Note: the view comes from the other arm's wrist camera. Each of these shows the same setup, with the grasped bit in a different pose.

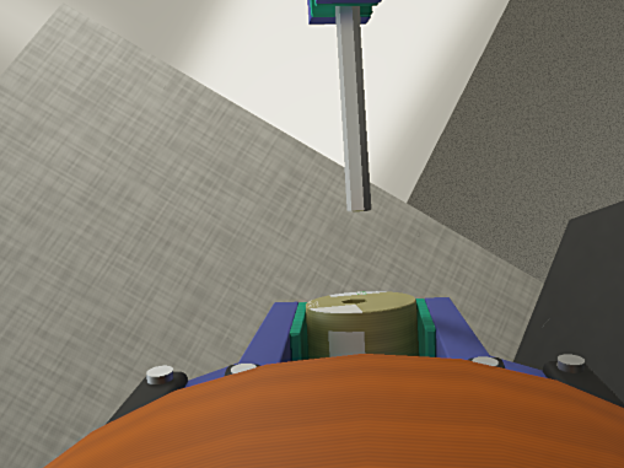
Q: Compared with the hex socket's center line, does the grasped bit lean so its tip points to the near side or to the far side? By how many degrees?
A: 0°
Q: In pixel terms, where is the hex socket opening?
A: (354, 301)
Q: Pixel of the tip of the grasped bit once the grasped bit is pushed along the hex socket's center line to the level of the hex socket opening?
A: (364, 299)

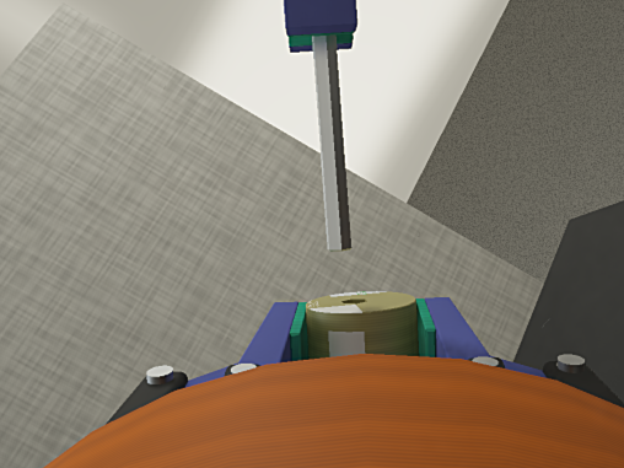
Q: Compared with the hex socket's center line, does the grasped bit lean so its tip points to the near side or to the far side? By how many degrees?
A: 1° to the far side
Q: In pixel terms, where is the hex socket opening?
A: (354, 301)
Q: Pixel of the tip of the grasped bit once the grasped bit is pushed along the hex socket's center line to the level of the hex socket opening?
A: (342, 305)
